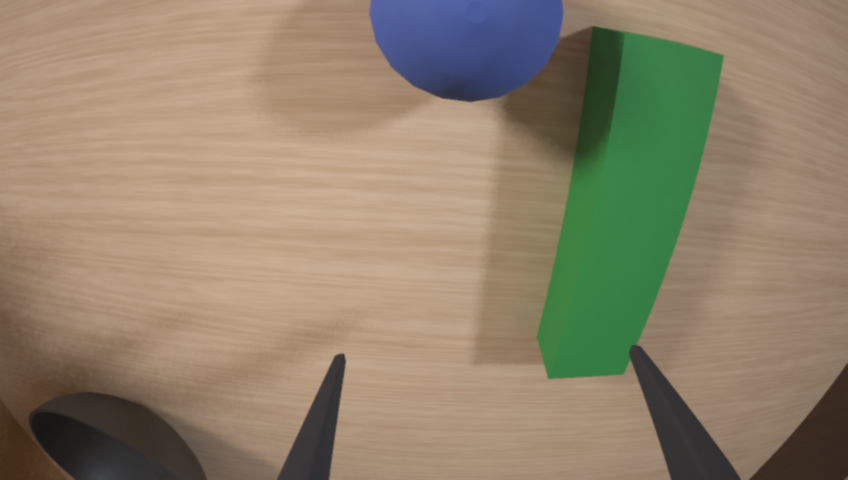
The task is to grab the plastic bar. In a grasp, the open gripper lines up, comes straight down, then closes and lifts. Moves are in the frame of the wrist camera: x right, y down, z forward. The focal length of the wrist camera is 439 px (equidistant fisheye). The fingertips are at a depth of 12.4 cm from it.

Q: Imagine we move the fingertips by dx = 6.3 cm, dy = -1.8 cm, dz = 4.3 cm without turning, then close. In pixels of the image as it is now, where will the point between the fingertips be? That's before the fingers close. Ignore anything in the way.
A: [627, 278]

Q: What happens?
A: The fingers miss it, and close on air.
